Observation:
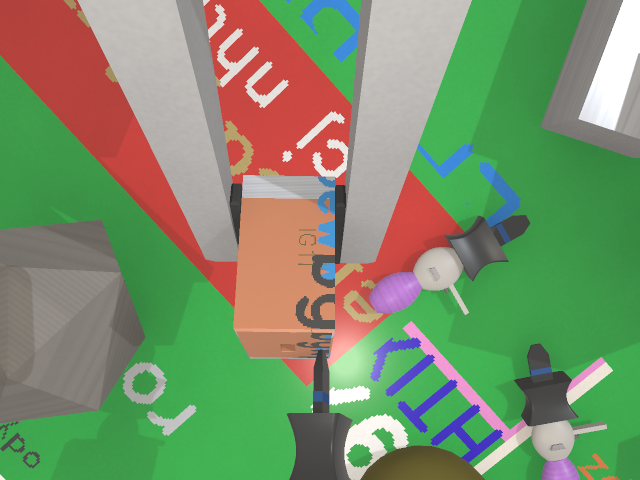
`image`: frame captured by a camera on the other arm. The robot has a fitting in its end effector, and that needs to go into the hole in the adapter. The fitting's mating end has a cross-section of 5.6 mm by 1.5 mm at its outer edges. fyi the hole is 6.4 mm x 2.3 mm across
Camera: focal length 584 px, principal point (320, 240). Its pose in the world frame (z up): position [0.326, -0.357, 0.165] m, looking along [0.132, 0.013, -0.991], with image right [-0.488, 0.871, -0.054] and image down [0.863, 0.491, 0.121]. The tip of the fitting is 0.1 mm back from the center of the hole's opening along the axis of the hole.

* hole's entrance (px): (288, 348)
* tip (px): (321, 351)
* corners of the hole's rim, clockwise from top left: (280, 344), (294, 344), (295, 352), (281, 351)
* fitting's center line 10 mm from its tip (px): (321, 413)
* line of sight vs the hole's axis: 79°
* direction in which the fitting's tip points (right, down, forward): [0.01, -0.93, 0.37]
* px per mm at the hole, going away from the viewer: 1.2
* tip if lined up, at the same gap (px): (287, 349)
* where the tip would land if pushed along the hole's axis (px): (321, 350)
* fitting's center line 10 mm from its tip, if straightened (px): (321, 413)
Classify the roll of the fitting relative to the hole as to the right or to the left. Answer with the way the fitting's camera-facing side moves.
left
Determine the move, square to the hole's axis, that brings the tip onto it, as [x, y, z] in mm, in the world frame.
[2.0, -5.2, 1.6]
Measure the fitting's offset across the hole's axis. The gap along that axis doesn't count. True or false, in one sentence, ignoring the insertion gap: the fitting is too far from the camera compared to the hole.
True, it is too far from the camera.
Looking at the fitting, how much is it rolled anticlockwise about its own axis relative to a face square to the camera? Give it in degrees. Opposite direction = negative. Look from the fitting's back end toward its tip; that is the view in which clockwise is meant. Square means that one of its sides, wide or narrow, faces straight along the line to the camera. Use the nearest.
+12
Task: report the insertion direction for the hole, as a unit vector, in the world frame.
[-0.76, -0.44, -0.48]
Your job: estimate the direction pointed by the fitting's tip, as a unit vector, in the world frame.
[-0.76, -0.44, -0.48]
